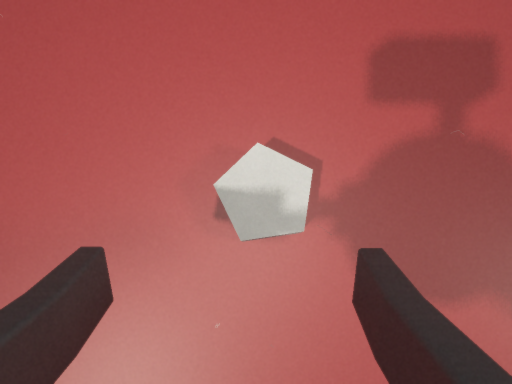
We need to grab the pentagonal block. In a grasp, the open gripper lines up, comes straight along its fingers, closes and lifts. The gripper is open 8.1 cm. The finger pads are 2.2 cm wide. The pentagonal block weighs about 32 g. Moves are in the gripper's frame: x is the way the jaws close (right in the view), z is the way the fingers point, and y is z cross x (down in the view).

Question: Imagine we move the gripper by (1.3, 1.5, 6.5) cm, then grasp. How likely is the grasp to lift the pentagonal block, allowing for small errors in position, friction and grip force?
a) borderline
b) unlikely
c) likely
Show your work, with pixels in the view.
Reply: Open fingertips: (192, 227) and (344, 228)
Their height above the table: 1.1 cm
Way in: clear.
The fingers overlap it by 1.1 cm from their tips.
Width at the pads: 4.1 cm
Once gripped, the pads press on it about 20° from head-on.
Weight: about 32 g
Center of mass: (265, 196)
The pads can hold that.
Answer: c

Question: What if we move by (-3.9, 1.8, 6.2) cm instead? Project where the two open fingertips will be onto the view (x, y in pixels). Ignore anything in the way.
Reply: (93, 234) and (245, 235)

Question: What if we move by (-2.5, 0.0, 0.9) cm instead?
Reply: (51, 260) and (278, 262)

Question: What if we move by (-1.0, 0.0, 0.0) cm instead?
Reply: (77, 275) and (322, 277)

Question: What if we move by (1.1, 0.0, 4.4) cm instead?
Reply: (176, 219) and (353, 220)

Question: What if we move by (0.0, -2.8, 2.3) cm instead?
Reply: (124, 175) and (345, 175)

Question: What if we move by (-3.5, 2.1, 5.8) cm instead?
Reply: (97, 244) and (252, 245)

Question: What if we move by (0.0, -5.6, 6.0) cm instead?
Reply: (149, 90) and (330, 90)
